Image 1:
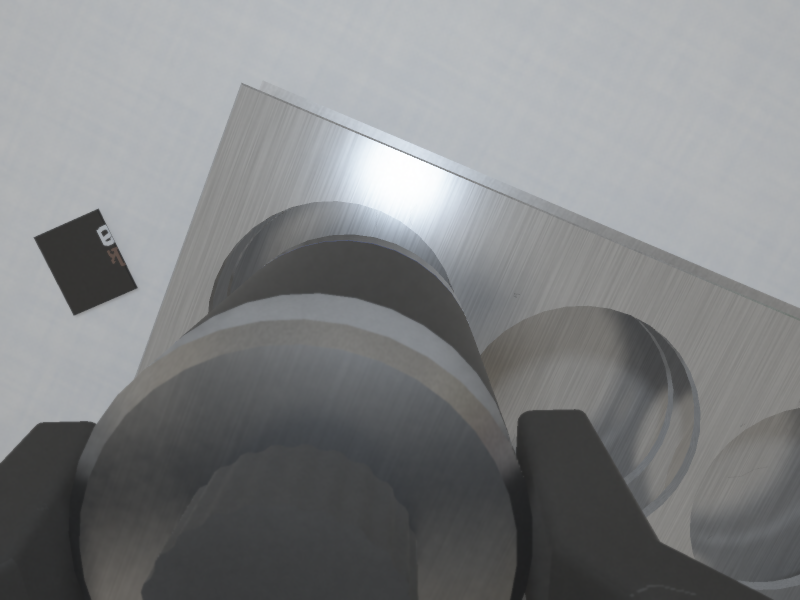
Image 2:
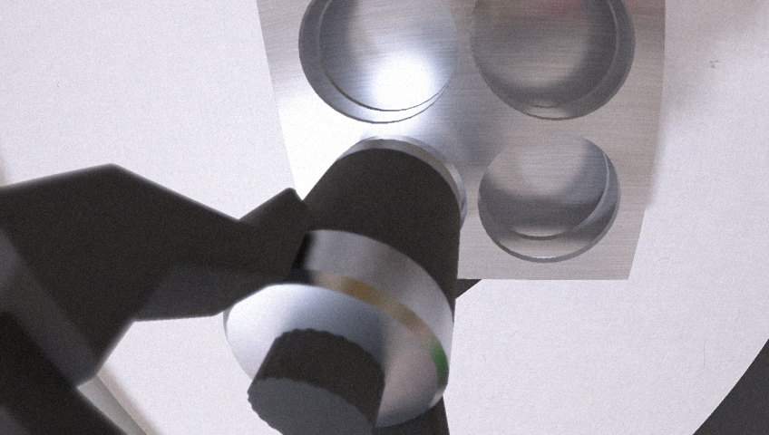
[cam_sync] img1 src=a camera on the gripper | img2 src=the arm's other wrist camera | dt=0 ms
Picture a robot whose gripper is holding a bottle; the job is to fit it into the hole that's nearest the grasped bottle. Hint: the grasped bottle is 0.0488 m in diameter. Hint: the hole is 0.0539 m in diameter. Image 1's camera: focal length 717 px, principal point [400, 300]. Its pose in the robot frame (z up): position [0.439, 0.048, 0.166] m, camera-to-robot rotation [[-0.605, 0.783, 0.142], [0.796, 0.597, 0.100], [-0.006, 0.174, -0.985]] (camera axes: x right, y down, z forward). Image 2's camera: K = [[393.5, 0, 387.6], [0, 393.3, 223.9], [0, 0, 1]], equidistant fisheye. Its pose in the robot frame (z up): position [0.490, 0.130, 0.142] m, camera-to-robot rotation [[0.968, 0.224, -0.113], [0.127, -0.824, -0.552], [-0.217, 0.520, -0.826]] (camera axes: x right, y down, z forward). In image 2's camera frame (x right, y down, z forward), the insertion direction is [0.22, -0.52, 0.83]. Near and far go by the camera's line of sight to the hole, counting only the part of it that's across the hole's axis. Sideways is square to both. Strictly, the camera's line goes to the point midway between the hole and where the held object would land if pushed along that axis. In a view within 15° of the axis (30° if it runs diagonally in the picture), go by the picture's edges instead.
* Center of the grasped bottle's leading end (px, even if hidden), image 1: [349, 354]
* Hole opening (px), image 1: [333, 327]
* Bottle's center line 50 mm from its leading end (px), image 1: [321, 463]
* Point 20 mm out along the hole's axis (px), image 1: [322, 350]
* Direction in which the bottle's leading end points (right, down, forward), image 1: [0.01, -0.21, 0.98]
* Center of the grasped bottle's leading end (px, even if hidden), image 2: [390, 204]
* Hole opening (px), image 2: [395, 202]
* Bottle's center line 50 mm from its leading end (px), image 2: [353, 300]
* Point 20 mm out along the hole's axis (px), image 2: [383, 231]
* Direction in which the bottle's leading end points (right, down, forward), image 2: [0.18, -0.51, 0.84]
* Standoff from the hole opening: 11.0 mm
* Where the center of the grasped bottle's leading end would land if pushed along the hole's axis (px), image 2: [396, 190]
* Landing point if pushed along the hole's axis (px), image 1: [353, 341]
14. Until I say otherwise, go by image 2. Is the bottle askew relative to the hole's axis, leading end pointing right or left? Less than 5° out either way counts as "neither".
neither
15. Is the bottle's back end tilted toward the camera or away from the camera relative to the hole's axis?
Toward
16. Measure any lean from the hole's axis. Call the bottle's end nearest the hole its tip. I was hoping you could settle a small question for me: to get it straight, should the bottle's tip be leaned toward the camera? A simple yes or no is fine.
Yes
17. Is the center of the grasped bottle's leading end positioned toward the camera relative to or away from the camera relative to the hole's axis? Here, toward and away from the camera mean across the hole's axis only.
Toward
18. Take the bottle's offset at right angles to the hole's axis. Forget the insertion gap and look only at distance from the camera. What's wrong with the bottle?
Too close to the camera.
